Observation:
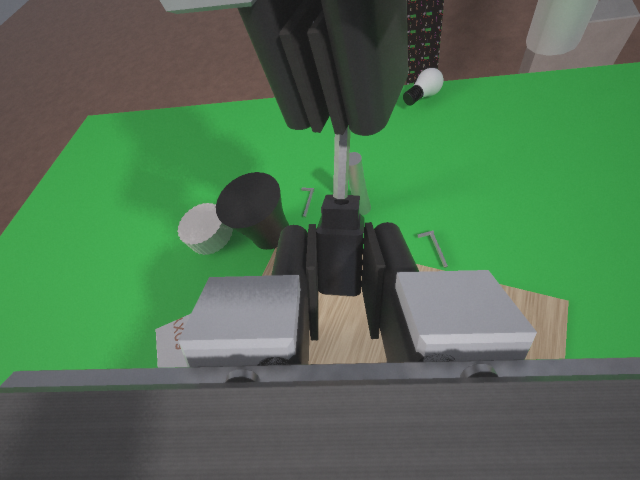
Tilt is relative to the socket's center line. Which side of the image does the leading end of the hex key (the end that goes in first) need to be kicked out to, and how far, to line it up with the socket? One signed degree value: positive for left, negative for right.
-2°
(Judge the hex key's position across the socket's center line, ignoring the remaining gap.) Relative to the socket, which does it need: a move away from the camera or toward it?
away
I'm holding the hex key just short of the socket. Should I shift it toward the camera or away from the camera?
I should shift it away from the camera.
